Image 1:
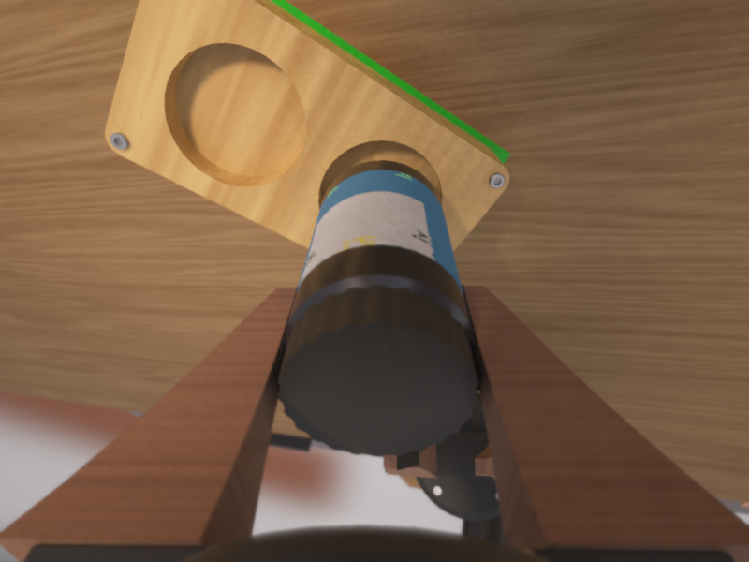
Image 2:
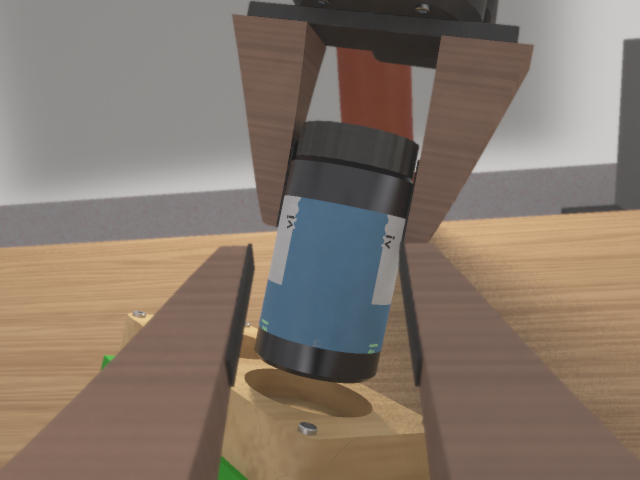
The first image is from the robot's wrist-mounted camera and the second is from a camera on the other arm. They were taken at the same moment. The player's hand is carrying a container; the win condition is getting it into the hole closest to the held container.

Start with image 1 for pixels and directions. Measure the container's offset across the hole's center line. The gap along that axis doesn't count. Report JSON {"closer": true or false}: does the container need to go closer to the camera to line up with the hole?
{"closer": true}
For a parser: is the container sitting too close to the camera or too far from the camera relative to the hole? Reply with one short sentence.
It is too far from the camera.
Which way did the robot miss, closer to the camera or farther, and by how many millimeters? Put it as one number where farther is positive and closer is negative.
+1.4 mm
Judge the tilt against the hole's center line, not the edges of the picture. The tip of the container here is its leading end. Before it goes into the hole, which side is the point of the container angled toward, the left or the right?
It's angled toward the right.
